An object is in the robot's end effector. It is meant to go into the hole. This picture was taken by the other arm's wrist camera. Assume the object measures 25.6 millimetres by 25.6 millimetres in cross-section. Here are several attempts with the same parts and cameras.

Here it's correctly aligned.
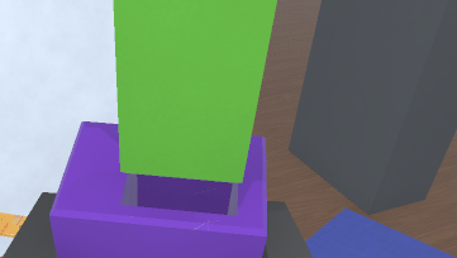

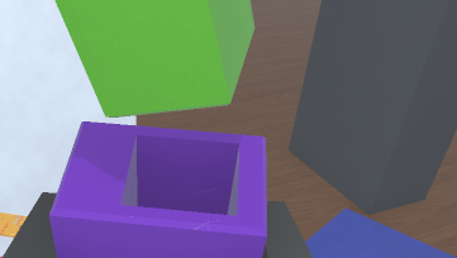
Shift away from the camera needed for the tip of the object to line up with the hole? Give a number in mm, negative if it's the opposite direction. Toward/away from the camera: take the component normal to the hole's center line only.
-1

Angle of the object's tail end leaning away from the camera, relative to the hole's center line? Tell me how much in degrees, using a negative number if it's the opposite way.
0
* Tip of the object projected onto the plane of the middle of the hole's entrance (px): (176, 169)
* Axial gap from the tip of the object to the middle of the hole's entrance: 23 mm

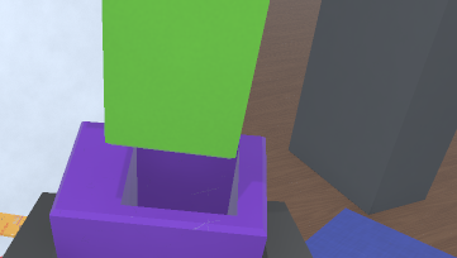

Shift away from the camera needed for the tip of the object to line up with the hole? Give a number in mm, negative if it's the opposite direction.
2

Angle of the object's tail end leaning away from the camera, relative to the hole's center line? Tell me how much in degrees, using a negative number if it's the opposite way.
0
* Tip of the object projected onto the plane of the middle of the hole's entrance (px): (172, 177)
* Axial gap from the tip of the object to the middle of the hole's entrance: 16 mm

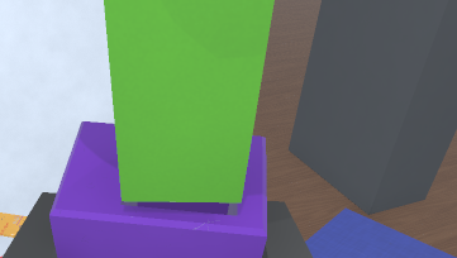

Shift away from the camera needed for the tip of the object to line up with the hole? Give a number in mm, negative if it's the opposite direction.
2

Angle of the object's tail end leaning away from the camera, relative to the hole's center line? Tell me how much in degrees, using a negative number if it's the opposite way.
-2
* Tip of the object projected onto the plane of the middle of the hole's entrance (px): (180, 178)
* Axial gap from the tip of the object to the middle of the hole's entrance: 3 mm

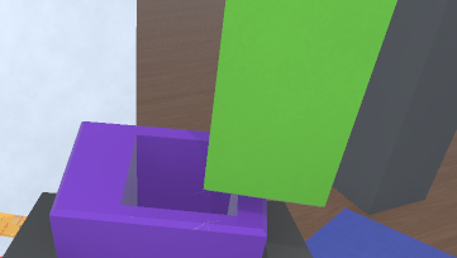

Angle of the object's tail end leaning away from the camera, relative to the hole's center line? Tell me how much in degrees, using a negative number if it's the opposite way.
2
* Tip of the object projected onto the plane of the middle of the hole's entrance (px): (263, 180)
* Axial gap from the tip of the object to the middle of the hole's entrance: 4 mm

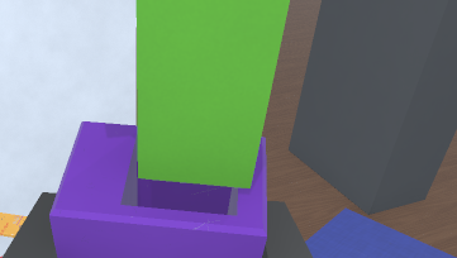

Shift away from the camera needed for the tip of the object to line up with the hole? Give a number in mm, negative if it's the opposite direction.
-7

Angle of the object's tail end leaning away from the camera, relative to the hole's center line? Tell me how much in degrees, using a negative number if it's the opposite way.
0
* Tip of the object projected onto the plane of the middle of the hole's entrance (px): (196, 156)
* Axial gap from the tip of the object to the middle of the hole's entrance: 1 mm

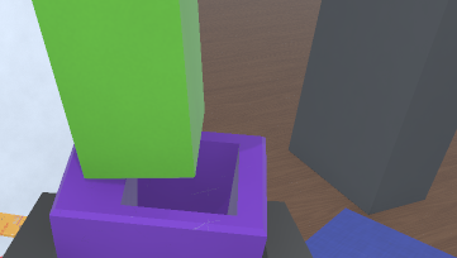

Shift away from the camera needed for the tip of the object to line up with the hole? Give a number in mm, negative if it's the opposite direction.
-7

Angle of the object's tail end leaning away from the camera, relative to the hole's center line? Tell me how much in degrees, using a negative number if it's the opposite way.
0
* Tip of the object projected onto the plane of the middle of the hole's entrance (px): (147, 153)
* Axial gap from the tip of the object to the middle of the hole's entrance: 2 mm

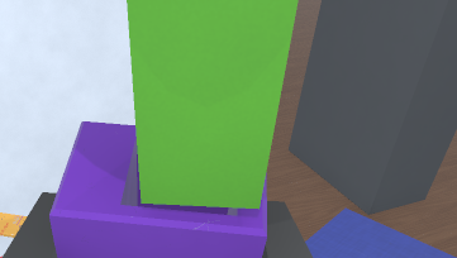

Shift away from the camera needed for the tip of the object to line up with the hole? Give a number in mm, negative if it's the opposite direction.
1

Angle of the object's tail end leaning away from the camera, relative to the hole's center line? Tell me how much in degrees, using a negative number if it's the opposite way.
-3
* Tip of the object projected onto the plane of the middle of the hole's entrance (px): (201, 177)
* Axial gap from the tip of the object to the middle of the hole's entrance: 2 mm
